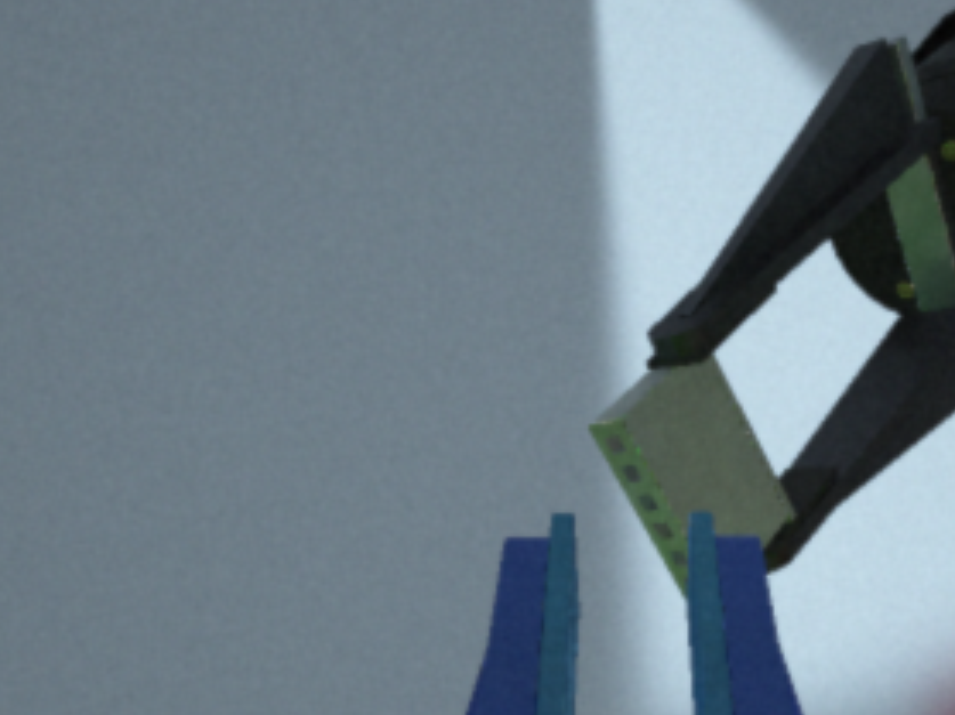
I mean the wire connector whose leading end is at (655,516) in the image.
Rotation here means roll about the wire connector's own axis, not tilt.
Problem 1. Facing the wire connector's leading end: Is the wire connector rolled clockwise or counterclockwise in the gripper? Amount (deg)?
8° counterclockwise
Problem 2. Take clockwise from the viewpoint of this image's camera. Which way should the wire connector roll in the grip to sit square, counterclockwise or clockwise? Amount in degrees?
8° clockwise
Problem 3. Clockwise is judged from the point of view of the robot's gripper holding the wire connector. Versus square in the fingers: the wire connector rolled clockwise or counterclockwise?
Clockwise
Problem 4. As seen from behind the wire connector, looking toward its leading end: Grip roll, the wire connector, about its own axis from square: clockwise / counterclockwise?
Clockwise
